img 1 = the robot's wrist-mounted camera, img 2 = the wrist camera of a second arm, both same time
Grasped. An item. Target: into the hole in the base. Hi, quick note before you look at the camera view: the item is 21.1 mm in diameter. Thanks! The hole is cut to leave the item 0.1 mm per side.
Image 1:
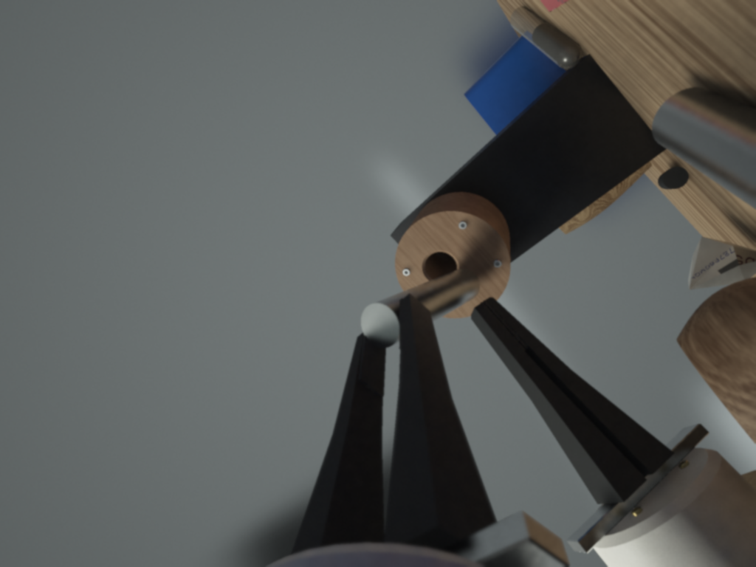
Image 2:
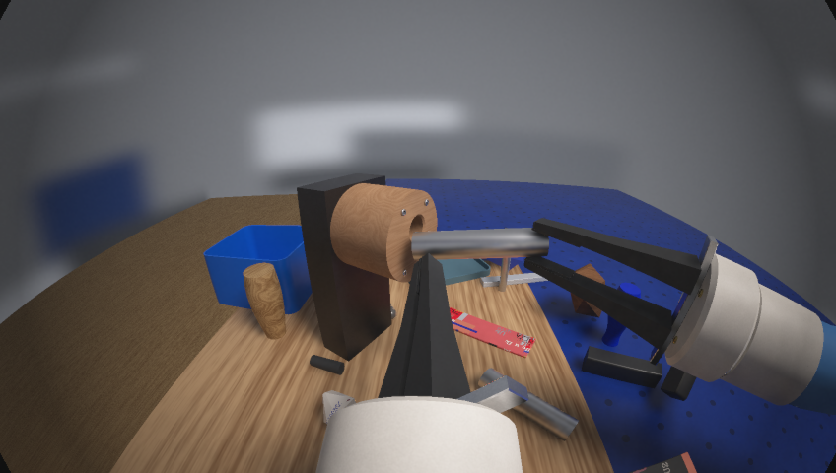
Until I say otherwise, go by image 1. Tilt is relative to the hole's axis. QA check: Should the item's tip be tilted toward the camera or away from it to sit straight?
The tip should be tilted 6° toward the camera.
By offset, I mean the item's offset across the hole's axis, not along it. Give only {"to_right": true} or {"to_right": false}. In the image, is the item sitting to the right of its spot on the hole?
{"to_right": true}
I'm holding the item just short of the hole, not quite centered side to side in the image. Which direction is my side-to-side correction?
Leftward.
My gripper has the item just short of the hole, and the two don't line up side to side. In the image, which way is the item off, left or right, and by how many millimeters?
Right, 17.5 mm
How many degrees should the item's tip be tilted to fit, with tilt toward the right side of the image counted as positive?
-20°
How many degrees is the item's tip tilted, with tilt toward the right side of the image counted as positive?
20°
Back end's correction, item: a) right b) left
a
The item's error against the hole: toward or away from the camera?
Away
